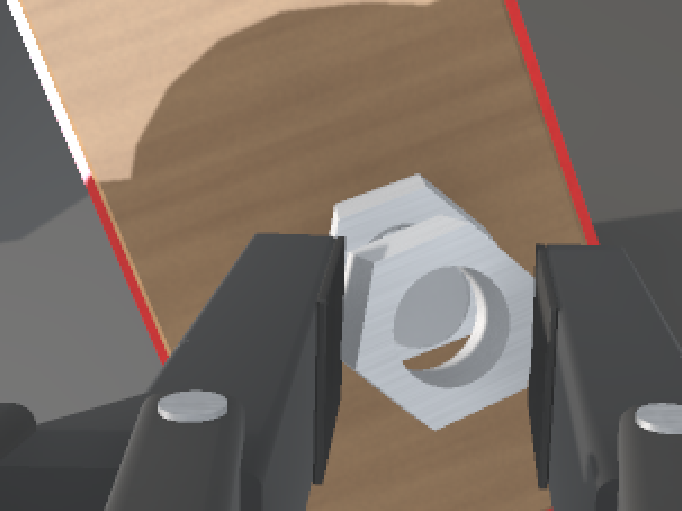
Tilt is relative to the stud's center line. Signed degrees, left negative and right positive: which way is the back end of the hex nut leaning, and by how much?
+14°
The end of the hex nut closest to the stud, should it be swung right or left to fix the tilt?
It should be swung right.
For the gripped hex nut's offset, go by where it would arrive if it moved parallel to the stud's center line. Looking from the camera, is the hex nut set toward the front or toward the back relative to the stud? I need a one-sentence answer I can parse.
It is set toward the back.
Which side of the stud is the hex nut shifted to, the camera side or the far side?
The far side, 0.7 mm.
